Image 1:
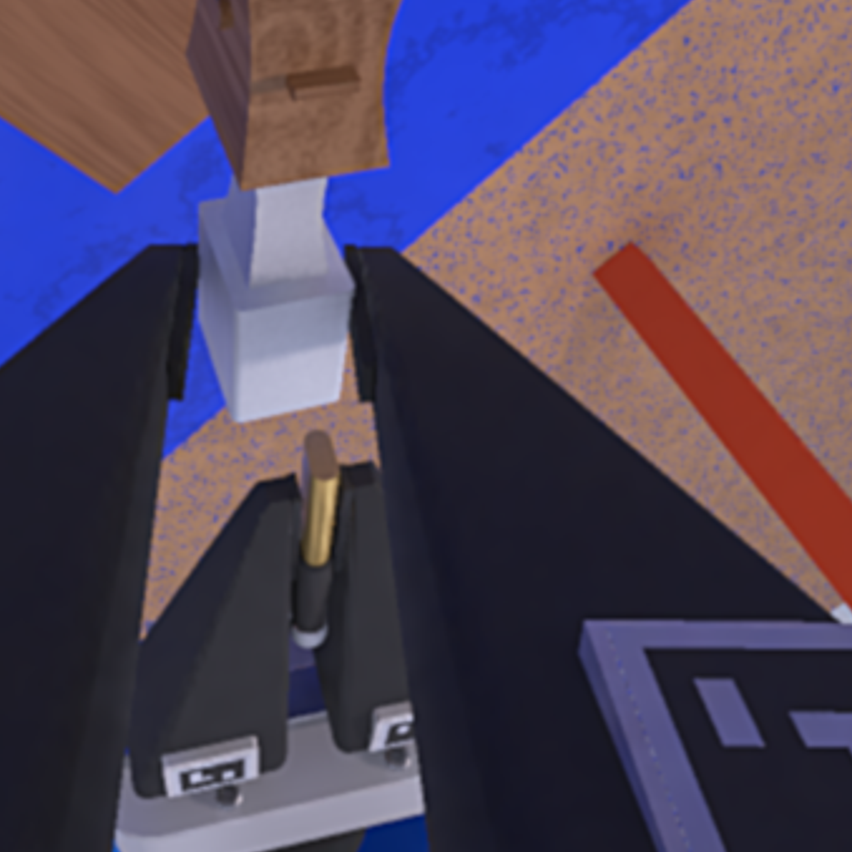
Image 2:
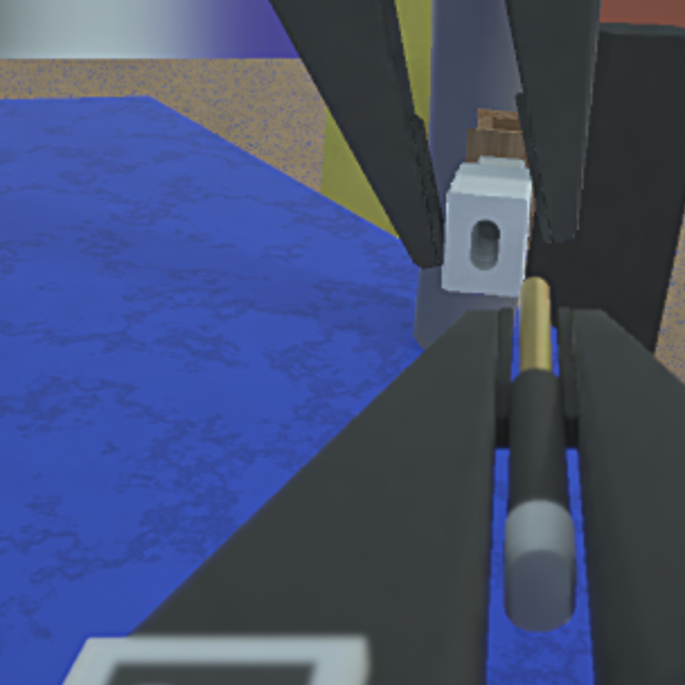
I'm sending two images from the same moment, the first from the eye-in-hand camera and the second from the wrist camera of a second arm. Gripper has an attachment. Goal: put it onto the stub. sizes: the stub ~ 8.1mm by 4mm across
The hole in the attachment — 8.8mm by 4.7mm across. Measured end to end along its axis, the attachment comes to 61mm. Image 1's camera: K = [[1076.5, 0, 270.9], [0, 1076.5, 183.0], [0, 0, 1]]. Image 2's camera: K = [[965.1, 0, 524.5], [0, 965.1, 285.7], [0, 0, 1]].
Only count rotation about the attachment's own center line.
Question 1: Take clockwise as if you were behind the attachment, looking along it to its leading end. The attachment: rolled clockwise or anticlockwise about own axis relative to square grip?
anticlockwise

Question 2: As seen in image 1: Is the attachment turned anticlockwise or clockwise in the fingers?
anticlockwise
